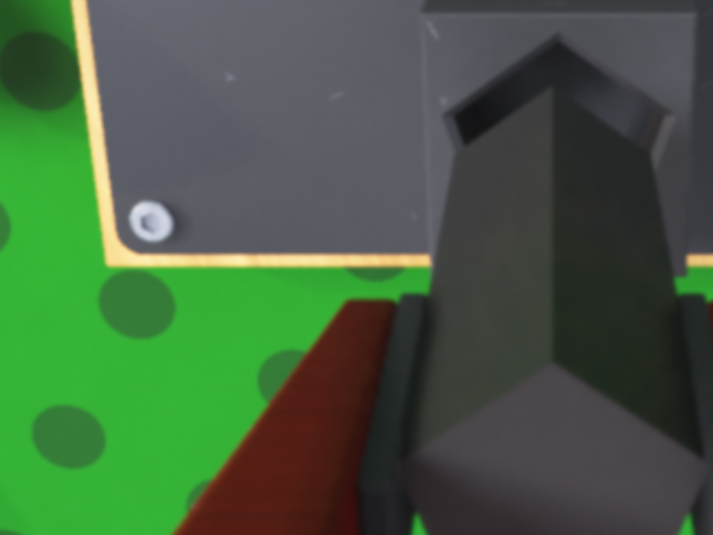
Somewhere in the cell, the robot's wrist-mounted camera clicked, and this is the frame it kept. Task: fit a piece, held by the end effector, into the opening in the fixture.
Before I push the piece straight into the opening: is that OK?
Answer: Yes. It's lined up and straight, so guide it straight in.
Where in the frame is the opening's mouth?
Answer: (558, 151)
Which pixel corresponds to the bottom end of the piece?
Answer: (552, 184)
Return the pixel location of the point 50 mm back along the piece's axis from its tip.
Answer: (552, 433)
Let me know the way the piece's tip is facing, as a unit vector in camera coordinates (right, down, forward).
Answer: [0.00, -0.40, 0.92]
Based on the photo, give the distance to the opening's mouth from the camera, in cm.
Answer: 16.0 cm
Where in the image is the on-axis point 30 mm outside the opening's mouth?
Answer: (560, 259)
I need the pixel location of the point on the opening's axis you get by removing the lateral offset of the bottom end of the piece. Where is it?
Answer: (559, 193)
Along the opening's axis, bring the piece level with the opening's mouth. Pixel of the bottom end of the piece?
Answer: (552, 143)
